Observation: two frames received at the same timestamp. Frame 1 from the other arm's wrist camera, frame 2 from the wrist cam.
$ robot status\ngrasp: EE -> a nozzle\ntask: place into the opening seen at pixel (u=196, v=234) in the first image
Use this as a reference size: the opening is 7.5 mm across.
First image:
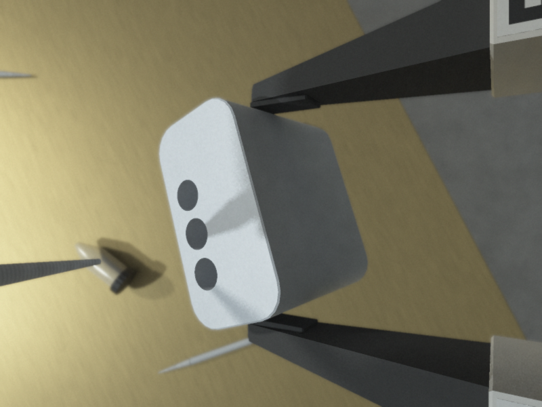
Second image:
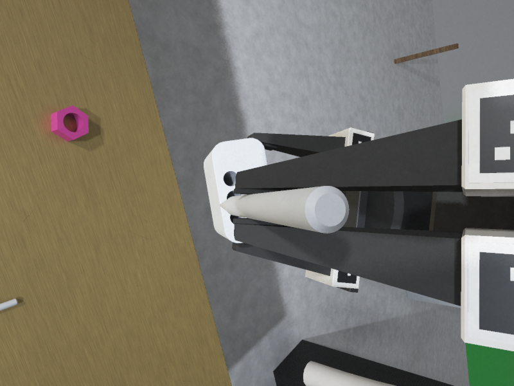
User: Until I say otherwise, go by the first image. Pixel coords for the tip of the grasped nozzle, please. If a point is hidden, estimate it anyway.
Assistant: (99, 261)

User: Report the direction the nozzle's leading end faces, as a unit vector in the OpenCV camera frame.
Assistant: [0.60, -0.01, 0.80]

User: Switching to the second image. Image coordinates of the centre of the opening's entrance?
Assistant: (234, 198)

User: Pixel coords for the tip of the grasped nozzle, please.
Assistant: (221, 205)

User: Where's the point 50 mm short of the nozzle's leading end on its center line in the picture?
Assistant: (243, 206)

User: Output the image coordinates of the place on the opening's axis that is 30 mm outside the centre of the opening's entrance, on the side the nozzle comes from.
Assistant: (247, 196)

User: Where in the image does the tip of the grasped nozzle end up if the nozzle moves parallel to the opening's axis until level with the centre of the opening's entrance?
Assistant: (215, 205)

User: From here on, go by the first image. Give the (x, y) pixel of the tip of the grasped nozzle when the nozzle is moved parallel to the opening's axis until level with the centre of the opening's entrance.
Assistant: (173, 251)

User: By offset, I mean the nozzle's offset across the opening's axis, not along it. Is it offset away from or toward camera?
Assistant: Away
